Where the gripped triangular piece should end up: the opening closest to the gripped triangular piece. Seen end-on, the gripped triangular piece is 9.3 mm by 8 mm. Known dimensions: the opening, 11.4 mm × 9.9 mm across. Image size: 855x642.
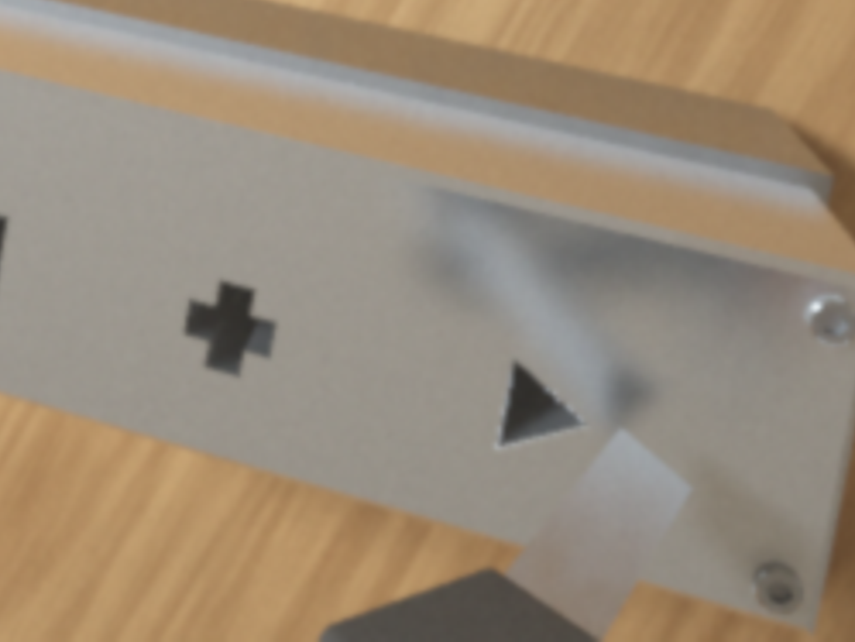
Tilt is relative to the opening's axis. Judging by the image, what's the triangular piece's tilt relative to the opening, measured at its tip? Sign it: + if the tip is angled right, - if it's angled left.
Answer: 20°
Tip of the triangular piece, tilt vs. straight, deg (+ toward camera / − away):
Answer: -7°
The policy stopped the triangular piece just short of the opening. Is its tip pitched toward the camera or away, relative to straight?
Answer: Its tip is pitched away from the camera.
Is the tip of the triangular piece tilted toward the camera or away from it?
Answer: away
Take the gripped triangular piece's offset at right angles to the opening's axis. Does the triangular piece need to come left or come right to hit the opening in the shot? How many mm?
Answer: Left, 12.1 mm
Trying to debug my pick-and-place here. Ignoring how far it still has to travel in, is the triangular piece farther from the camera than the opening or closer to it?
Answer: Farther
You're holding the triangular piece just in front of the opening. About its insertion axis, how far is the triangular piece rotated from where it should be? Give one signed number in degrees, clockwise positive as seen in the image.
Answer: -10°
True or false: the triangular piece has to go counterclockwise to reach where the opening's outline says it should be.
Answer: False.
